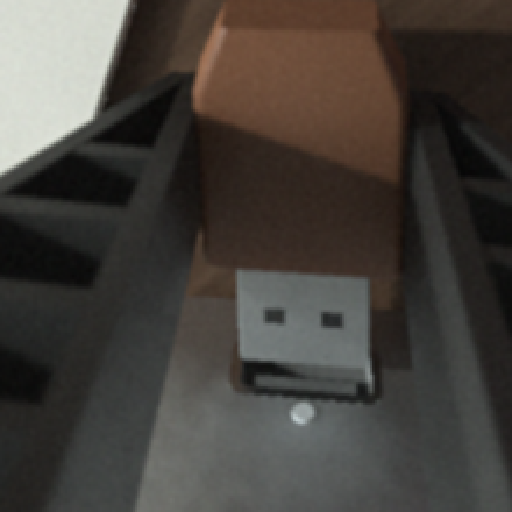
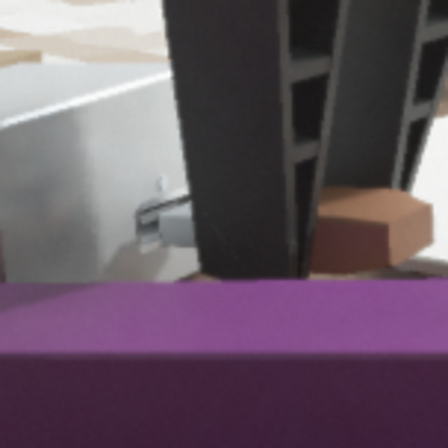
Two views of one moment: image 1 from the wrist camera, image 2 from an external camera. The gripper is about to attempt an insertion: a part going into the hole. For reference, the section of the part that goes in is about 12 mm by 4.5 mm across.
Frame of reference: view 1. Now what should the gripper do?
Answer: It's lined up and straight, so guide it straight in.
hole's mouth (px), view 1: [305, 371]
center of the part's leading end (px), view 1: [304, 347]
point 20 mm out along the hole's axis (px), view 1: [302, 200]
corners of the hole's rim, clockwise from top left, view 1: [243, 347], [370, 356], [371, 396], [239, 385]
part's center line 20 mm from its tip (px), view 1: [301, 173]
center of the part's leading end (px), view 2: [182, 220]
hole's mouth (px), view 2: [165, 219]
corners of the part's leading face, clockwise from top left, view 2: [156, 214], [204, 196], [206, 226], [159, 246]
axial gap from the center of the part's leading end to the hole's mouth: 2.8 mm
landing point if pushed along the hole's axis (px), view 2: [165, 219]
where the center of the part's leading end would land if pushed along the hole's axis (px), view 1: [305, 370]
